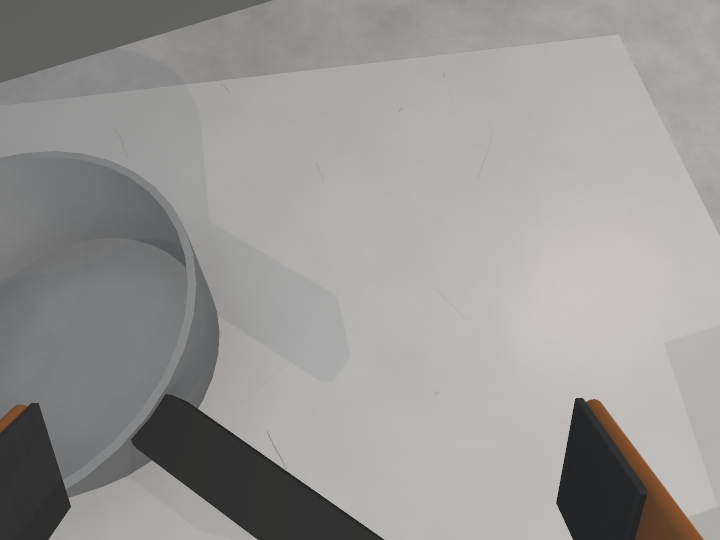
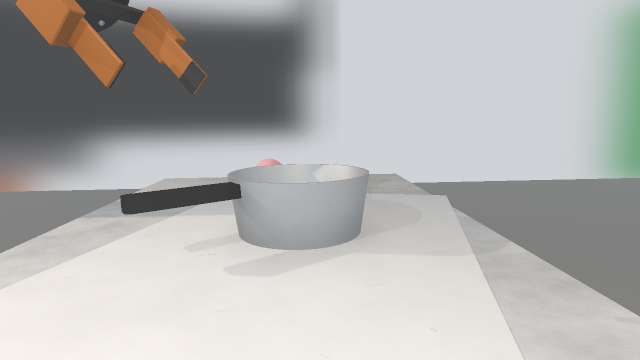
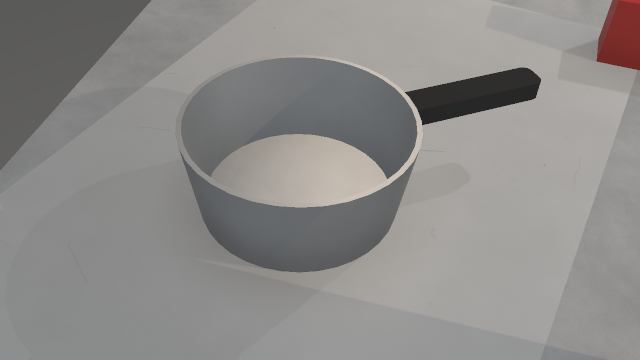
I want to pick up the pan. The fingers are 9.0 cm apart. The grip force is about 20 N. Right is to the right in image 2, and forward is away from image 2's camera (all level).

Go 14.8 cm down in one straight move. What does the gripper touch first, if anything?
The pan
